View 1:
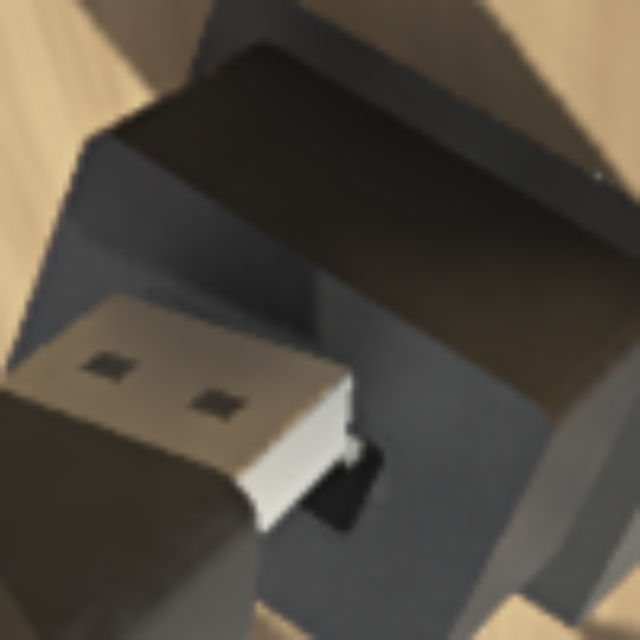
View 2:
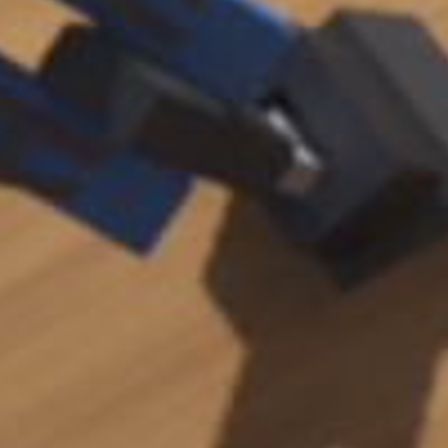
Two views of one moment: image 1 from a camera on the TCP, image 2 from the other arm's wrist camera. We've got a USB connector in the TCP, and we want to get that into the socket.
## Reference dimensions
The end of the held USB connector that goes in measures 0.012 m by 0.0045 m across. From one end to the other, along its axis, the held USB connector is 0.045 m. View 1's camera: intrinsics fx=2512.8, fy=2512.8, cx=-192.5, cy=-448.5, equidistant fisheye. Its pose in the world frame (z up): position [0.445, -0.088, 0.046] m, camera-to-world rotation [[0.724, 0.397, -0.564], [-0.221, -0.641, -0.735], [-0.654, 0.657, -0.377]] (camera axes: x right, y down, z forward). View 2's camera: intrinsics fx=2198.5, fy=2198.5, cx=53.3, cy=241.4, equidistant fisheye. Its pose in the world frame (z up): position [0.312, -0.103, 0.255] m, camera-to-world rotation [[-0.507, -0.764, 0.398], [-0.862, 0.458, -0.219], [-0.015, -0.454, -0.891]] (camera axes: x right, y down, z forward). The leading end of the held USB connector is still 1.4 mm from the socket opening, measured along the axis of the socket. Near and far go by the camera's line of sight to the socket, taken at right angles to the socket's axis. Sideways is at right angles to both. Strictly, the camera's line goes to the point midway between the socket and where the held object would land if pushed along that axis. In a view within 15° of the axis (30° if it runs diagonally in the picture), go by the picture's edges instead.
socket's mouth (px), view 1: (253, 419)
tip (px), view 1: (229, 370)
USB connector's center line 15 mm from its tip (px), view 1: (34, 535)
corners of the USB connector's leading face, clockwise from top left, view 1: (115, 288), (354, 366), (346, 454), (112, 372)
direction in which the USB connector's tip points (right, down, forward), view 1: [0.63, -0.19, 0.75]
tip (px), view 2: (279, 156)
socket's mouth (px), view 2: (293, 135)
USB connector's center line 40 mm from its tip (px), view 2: (117, 89)
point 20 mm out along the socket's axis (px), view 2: (217, 113)
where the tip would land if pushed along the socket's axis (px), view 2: (284, 157)
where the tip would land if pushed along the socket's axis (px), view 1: (246, 358)
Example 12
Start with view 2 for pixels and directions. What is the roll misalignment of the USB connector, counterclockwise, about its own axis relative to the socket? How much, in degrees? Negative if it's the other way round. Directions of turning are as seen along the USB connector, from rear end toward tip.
16
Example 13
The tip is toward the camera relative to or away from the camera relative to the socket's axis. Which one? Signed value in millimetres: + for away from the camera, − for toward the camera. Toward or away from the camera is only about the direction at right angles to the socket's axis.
0.3
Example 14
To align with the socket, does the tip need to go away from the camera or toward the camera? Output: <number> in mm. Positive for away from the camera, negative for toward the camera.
-0.3
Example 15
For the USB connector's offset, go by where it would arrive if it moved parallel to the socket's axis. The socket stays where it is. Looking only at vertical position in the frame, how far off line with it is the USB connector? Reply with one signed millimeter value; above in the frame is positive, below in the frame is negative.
-3.0 mm
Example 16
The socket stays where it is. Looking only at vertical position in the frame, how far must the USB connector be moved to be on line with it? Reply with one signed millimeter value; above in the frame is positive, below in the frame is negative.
+3.0 mm
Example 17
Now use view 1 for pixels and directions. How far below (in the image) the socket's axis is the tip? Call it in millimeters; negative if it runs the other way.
-2.4
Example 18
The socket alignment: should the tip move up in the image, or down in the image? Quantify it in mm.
down, 2.4 mm
